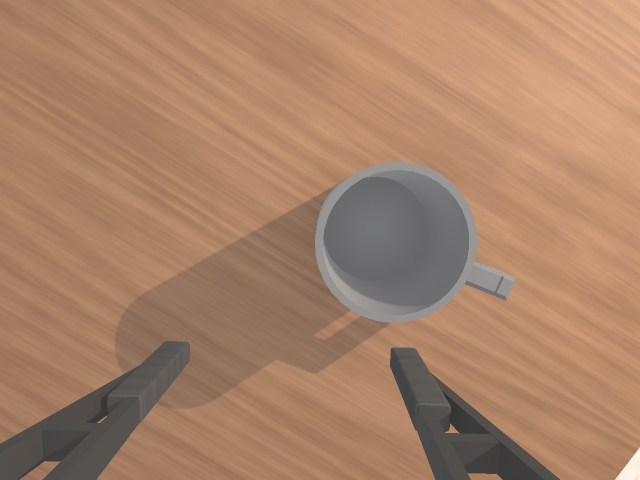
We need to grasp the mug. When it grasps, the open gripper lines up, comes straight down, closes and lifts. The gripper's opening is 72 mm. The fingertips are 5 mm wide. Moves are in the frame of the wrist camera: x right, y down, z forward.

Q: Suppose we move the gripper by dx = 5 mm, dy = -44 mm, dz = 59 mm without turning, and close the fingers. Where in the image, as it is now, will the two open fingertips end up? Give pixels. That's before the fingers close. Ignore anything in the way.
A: (238, 232) and (381, 236)

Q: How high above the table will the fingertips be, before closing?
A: 54 mm

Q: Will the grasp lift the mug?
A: Yes.
